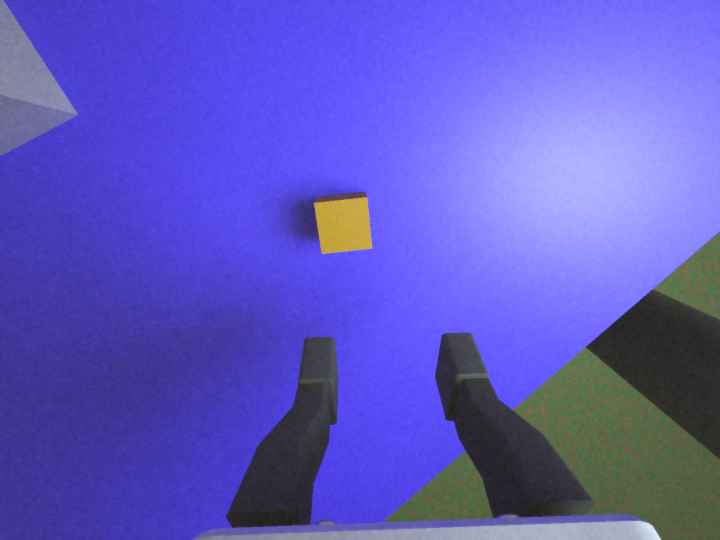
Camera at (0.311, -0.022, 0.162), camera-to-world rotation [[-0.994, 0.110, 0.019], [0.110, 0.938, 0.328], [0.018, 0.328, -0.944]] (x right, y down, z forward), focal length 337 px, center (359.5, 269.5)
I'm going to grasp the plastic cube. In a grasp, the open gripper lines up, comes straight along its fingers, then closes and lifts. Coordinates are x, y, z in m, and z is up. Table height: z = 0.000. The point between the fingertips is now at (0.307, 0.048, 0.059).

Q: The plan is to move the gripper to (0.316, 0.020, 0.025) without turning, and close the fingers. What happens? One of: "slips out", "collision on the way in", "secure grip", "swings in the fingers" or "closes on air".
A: closes on air

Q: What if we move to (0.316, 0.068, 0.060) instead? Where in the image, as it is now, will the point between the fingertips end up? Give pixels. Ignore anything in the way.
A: (369, 406)
